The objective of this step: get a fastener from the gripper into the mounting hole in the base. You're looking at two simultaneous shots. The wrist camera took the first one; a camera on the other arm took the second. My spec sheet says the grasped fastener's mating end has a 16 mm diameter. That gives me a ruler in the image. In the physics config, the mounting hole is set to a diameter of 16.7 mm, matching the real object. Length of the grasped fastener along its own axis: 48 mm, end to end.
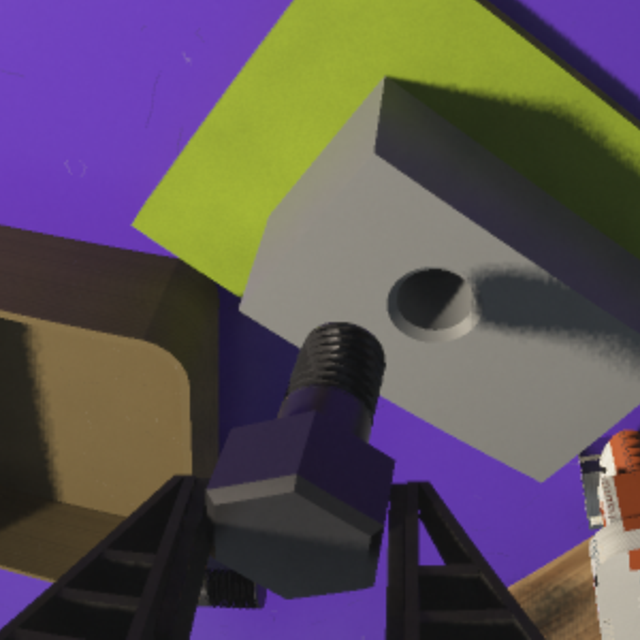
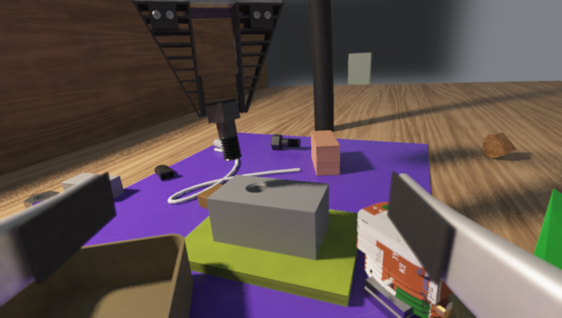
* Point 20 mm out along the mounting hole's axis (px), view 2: (255, 165)
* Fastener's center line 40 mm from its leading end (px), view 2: (223, 110)
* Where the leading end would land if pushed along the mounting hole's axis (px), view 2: (236, 187)
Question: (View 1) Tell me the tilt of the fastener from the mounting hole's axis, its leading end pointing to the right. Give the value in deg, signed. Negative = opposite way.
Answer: 4
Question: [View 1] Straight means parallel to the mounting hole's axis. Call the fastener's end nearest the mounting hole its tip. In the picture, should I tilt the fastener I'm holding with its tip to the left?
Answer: Yes
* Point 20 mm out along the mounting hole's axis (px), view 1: (434, 366)
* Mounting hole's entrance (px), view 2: (257, 187)
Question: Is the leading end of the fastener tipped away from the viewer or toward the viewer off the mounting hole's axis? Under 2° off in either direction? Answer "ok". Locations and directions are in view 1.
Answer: Away
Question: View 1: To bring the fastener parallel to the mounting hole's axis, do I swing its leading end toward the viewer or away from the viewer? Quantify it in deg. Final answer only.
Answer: Toward, 3°
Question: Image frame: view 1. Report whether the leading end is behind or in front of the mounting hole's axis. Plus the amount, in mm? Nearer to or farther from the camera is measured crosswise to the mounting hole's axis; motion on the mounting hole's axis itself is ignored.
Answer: In front, 7.3 mm
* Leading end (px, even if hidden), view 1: (344, 354)
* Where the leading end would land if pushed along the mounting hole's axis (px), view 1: (355, 272)
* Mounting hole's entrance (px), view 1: (435, 305)
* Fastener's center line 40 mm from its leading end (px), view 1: (300, 509)
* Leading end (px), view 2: (232, 158)
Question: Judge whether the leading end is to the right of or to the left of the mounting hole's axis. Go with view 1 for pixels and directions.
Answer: Left
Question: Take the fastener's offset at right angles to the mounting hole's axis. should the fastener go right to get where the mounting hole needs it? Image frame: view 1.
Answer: yes
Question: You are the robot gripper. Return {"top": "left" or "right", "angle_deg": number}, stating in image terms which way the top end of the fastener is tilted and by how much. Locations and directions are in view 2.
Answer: {"top": "left", "angle_deg": 5}
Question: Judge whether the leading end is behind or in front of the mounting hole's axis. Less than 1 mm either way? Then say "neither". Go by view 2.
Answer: Behind
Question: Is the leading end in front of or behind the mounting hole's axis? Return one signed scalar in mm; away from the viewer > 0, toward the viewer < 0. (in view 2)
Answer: 5.7
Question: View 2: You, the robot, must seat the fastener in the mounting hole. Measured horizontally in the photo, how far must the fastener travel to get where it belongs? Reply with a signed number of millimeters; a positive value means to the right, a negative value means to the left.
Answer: +17.9 mm
